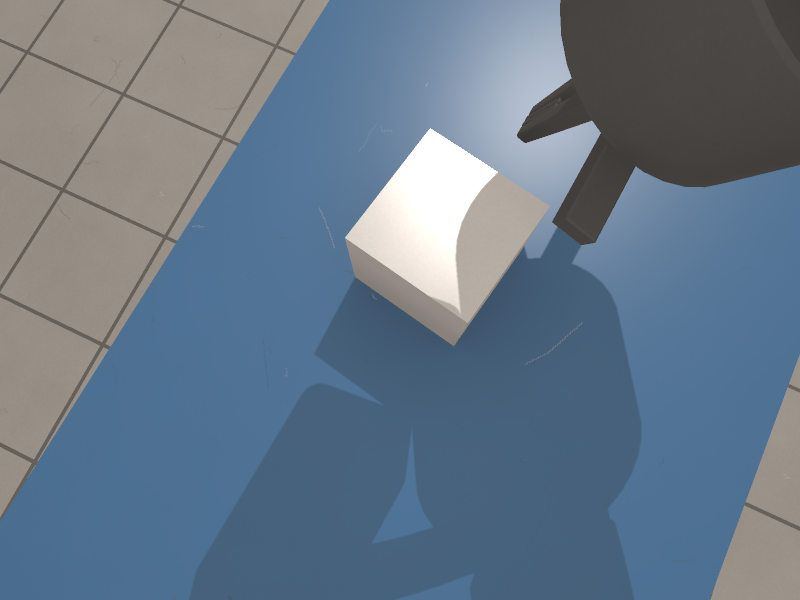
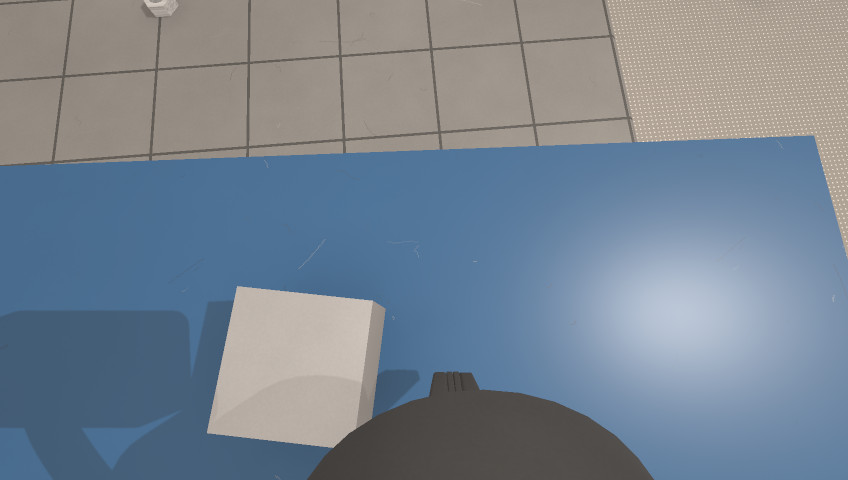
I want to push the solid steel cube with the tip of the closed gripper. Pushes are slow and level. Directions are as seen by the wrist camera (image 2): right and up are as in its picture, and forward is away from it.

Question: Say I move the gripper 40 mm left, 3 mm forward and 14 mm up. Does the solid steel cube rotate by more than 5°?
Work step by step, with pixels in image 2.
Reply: The push goes from (452, 377) to (341, 334).
In image 2, it goes mostly left.
The center of mass is at (311, 360). Projected to the push's height, it's at (307, 361).
The push's line passes above the center of mass.
Pushing left, above the center of mass, turns it counterclockwise.
Answer: Yes

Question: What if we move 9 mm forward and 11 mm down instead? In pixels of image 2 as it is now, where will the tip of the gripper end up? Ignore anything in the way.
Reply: (450, 398)

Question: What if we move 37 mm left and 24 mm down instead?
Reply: (346, 444)
